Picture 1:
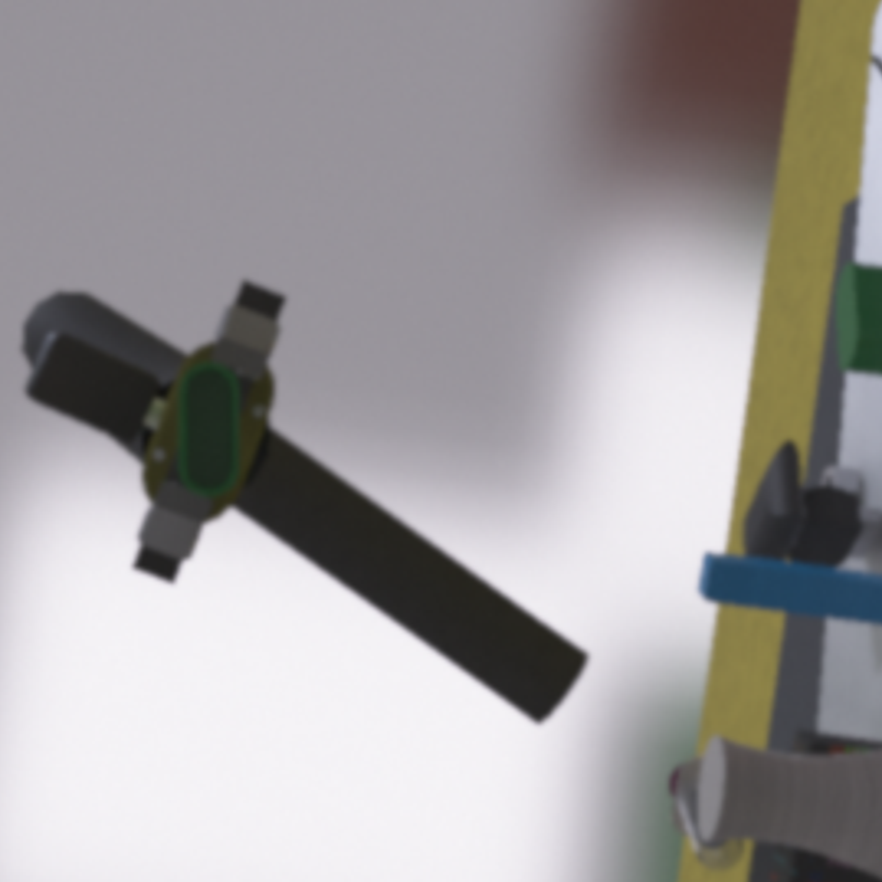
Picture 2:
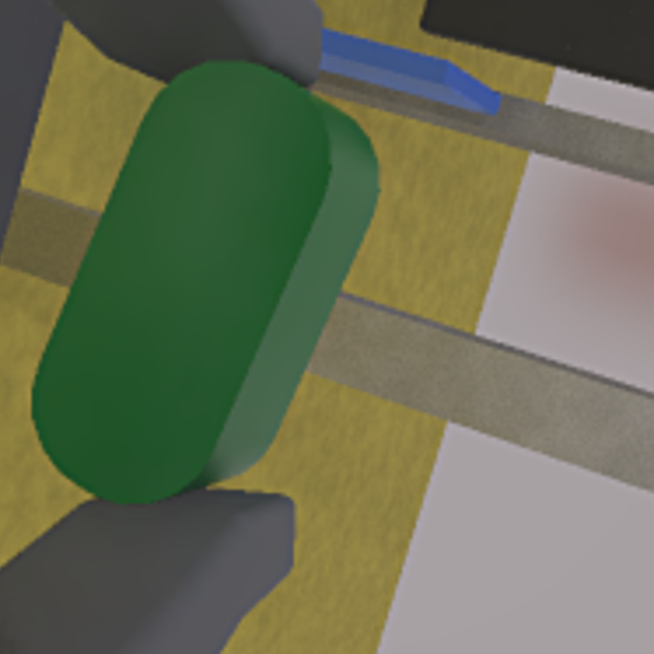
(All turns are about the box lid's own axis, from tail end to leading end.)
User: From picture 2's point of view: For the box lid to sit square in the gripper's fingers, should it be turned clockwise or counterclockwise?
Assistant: Counterclockwise

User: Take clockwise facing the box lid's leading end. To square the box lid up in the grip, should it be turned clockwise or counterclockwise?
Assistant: Clockwise
